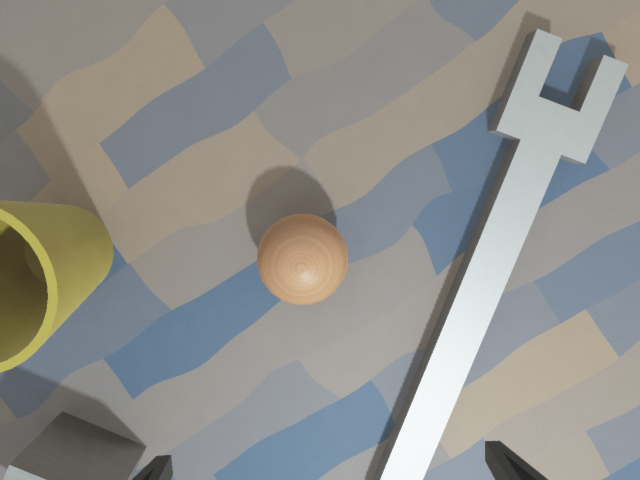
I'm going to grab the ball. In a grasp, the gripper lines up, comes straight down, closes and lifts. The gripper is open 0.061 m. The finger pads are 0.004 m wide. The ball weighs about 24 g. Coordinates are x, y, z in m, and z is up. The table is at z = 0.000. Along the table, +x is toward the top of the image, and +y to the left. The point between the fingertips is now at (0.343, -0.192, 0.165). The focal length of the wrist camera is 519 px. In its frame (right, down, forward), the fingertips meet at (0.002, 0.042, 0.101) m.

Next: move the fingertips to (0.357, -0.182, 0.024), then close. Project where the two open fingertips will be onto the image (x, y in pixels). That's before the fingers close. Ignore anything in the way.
(233, 256) and (366, 250)

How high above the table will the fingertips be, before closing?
0.024 m

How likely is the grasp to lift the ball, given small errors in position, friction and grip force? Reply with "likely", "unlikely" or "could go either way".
likely

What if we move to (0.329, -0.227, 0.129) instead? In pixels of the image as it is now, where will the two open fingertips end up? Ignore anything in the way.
(342, 434) and (570, 424)

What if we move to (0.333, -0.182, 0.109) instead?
(192, 387) and (393, 378)

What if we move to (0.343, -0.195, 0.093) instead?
(242, 336) and (425, 328)
